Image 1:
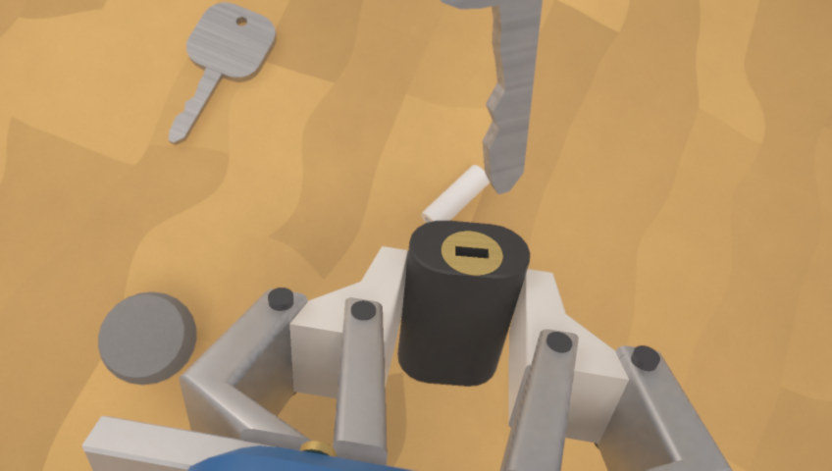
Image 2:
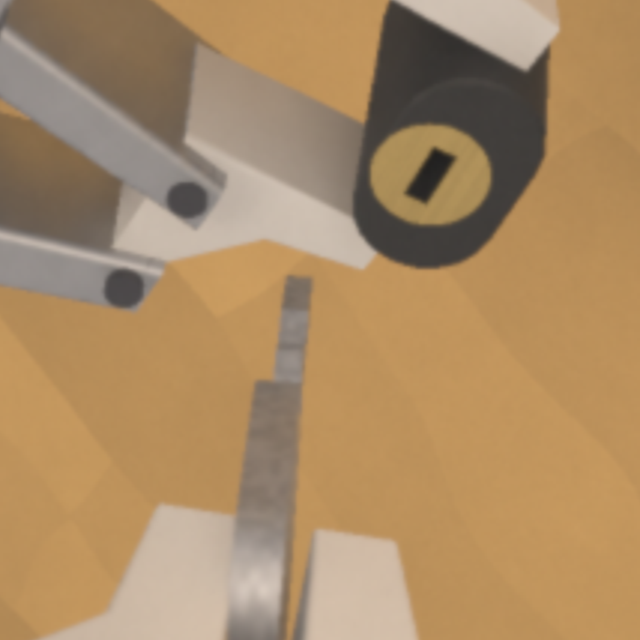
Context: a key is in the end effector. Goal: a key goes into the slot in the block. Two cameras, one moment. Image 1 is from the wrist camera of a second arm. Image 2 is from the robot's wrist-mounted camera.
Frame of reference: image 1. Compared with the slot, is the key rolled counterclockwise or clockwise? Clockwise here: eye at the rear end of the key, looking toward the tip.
counterclockwise
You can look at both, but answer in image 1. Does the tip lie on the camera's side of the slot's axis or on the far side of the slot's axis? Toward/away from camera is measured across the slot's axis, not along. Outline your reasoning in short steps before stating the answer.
Image 1: tip at [500, 188], slot at [472, 252]
Image 2: tip at [299, 285], slot at [430, 175]
Let g be the gap along the axis, d the offset away from image 1's camera, and s the offset to the right in image 1
s ≈ 2.4 mm
In image 1 it looks 10.7 mm out along the axis: 0.72 g + 0.7 d - 0.01 s = 10.7
In image 2 it looks -10.8 mm across the axis (right is positive): 0.84 d - 0.55 s = -10.8
Solving: g = 25.9 mm, d = -11.3 mm
=> camera's side
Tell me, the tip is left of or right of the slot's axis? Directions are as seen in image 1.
right
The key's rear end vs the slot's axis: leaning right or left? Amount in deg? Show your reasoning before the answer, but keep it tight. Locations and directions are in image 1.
Tip at [500, 188]
20 mm back along its center line: [509, 71]
If it were straight, that would be at [527, 72]
The difference has a component of 17.7 px left
At about 7.54 px/mm, that's 17.7 / 7.54 = 2.3 mm
Its rear end leans asin(2.3 / 20) = 7° that way, so its tip points right
=> left, 7°
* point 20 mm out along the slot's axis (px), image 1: [488, 173]
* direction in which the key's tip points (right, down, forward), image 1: [0.04, 0.73, 0.68]
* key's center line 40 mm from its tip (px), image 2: [266, 563]
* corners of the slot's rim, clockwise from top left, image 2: [433, 145], [458, 156], [426, 204], [402, 194]
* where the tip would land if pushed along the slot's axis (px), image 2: [328, 132]
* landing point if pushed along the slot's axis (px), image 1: [475, 296]
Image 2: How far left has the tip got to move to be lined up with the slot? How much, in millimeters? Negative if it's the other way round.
-10.9
